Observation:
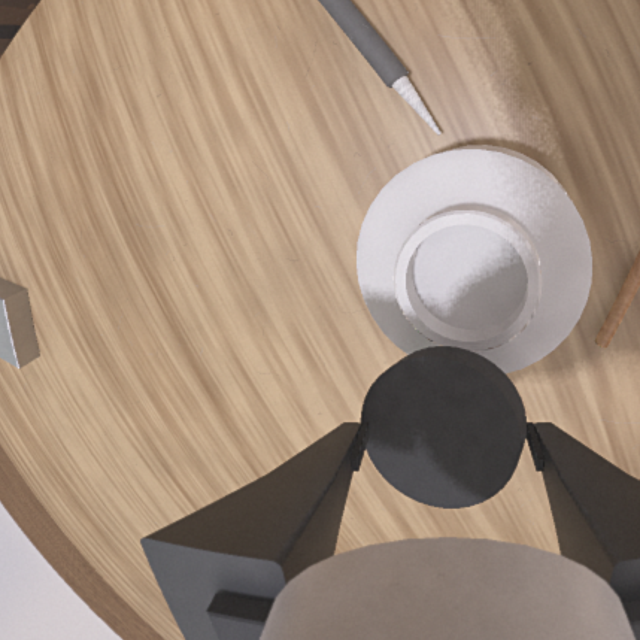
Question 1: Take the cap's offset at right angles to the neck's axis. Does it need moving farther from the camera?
No.

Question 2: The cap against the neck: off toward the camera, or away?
away

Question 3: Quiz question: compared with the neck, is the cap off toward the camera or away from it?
Away from it

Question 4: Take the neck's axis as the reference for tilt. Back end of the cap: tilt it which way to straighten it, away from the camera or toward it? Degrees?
Away from the camera, 9°

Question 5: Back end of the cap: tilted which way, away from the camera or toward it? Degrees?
Toward the camera, 9°

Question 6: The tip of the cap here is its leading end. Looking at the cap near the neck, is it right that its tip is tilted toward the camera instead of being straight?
No

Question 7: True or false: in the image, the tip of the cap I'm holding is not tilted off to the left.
True

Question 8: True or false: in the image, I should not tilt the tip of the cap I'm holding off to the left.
False
